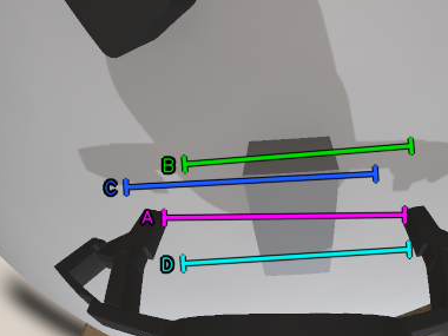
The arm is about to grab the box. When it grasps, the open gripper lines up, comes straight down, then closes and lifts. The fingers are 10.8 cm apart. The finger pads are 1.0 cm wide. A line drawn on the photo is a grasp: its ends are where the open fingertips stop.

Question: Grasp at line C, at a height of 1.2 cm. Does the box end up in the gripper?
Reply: Yes.
